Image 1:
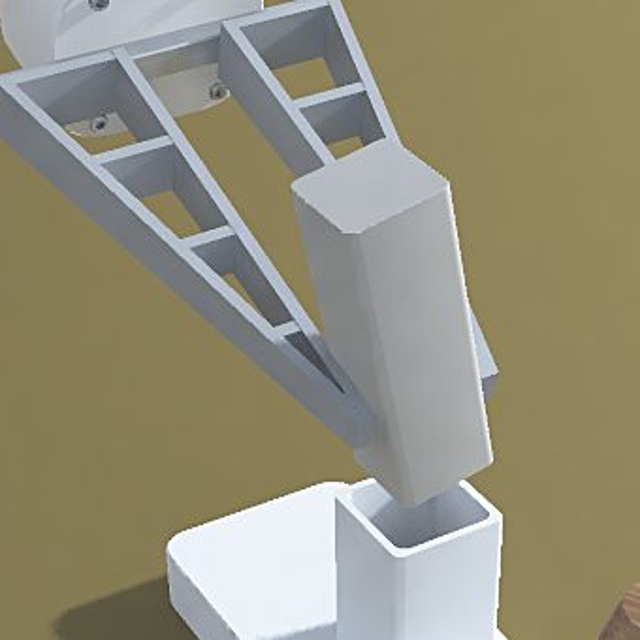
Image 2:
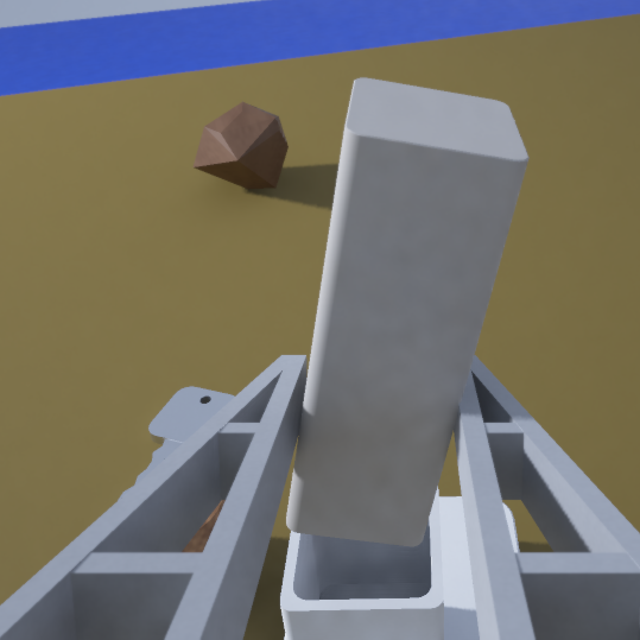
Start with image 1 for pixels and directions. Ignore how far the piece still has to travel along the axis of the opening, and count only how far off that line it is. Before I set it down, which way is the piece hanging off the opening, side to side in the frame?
Right

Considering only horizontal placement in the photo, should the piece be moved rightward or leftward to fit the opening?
It should be moved leftward.

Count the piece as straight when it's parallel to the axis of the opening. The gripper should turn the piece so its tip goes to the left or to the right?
So the tip goes to the left.

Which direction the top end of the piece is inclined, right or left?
It is inclined to the left.

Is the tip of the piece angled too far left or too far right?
Too far right

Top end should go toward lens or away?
away

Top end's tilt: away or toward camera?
toward
